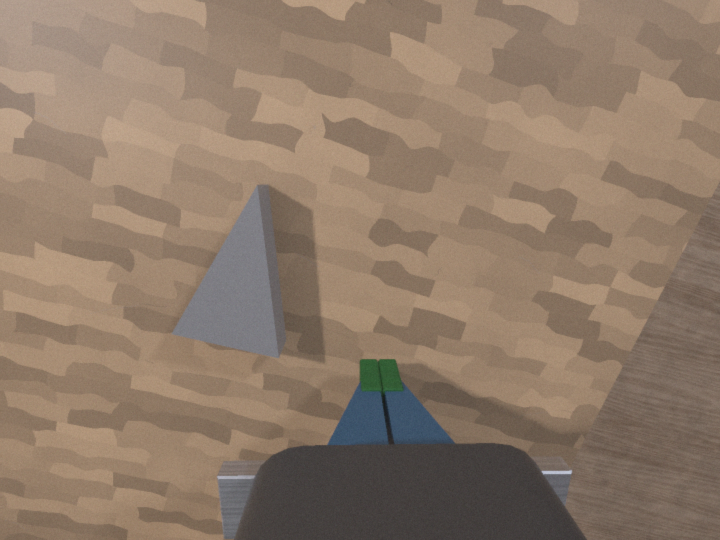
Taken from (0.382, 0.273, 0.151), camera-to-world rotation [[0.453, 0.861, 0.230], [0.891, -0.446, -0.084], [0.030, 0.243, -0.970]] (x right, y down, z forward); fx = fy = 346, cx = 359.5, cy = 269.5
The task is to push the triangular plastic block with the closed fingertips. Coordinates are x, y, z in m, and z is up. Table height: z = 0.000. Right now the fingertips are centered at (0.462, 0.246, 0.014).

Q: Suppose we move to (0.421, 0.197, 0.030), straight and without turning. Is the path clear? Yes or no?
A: Yes

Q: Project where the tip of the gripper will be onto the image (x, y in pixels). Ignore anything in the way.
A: (219, 368)

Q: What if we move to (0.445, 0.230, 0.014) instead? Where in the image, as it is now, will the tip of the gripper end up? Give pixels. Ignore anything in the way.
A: (328, 362)

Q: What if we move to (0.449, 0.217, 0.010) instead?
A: (307, 376)
